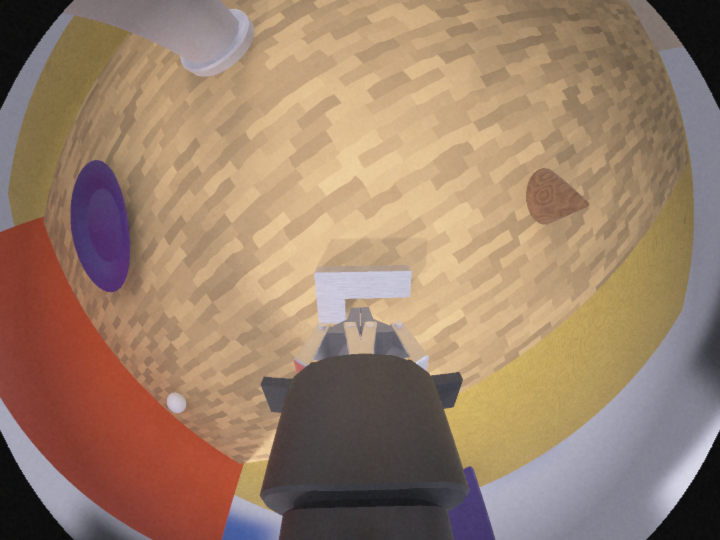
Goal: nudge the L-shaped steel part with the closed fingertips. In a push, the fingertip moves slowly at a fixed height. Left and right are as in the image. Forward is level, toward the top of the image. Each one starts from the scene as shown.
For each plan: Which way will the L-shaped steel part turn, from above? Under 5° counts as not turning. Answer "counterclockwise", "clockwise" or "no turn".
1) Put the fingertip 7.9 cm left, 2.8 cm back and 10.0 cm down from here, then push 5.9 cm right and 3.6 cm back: counterclockwise
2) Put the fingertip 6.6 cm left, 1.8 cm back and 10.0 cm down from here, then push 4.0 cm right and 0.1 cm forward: no turn
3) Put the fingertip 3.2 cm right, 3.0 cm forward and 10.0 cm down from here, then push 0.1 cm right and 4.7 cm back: clockwise
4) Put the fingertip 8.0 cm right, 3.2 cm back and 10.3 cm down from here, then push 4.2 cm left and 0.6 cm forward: no turn
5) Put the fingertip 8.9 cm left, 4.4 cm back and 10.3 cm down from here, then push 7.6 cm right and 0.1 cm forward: counterclockwise
